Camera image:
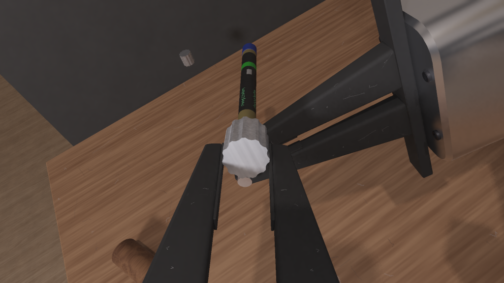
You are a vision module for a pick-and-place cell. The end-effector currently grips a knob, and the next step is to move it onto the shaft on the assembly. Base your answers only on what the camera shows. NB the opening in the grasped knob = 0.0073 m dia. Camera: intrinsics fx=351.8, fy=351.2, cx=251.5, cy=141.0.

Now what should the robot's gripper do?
Tilt the knob's rear end 14 degrees away from the camera, pivoting on its leading end. Move the knob 31.4 mm away from the camera. Then push it straight on.
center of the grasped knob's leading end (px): (247, 135)
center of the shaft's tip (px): (244, 182)
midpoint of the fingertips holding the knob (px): (246, 148)
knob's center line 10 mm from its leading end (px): (246, 147)
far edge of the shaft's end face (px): (244, 186)
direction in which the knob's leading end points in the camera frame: [0.01, -0.47, 0.88]
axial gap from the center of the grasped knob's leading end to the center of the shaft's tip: 2.2 mm
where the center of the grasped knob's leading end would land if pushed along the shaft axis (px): (247, 132)
